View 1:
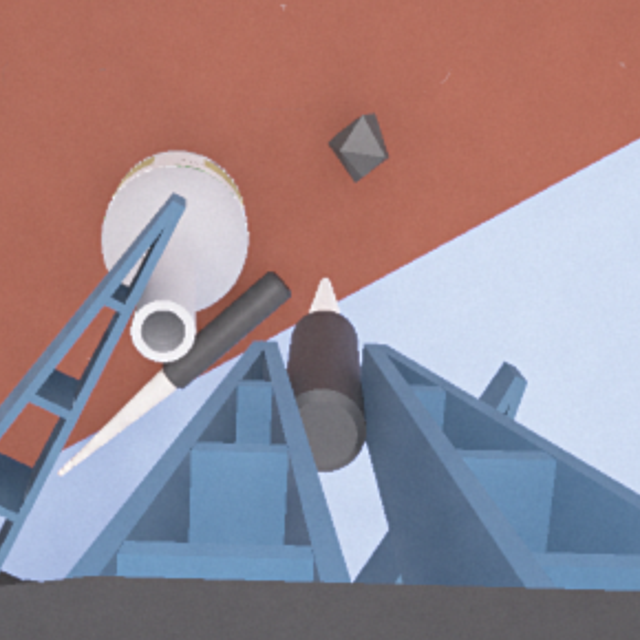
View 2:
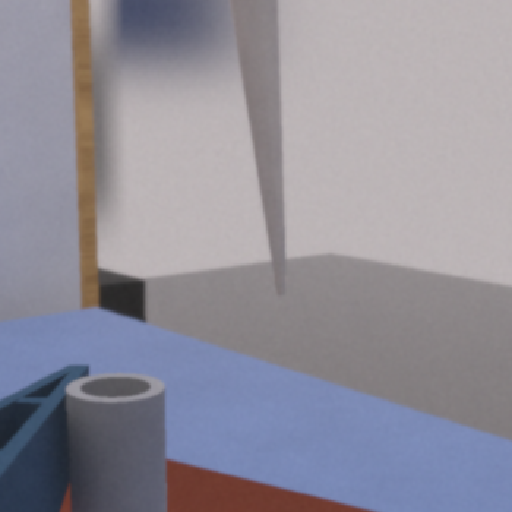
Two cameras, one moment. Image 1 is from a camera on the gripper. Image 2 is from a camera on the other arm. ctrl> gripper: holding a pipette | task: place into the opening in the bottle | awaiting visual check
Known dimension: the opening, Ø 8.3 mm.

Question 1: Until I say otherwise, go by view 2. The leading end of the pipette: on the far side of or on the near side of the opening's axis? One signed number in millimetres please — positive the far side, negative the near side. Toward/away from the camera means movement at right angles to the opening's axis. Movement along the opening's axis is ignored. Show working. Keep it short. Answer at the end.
View 2: leading end at [281, 294], opening at [115, 387]
View 1: leading end at [325, 281], opening at [163, 331]
Let g be the gap along the axis, d the offset away from view 2's camera, and s the offset to the right in view 2
s ≈ 21.1 mm
In view 2 it looks 12.1 mm out along the axis: 0.96 g + 0.29 d - 0.03 s = 12.1
In view 1 it looks -12.2 mm out along the axis: 0.28 g - 0.91 d + 0.29 s = -12.2
Solving: g = 6.6 mm, d = 22.2 mm
So: 22.2

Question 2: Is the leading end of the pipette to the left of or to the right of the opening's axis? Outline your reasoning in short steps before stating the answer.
Leading end at [281, 294], opening at [115, 387]
Gap along the axis ≈ 6.5 mm
Pushed straight in, it lands at [281, 340]
Its miss has a component of 164.2 px right
Scale that way ≈ 7.78 px/mm
Offset = 164.2 / 7.78 = 21.1 mm
So: right

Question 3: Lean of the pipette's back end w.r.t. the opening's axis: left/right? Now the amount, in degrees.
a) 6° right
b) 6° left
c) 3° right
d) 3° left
b
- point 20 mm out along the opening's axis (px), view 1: [158, 365]
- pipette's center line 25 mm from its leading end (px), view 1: [324, 312]
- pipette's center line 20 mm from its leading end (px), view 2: [267, 147]
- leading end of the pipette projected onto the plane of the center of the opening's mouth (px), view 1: [322, 272]

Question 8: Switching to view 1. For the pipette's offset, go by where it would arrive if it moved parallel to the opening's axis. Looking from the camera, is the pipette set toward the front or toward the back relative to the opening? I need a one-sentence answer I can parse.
It is set toward the front.

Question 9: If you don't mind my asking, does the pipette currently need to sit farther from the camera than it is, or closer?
farther
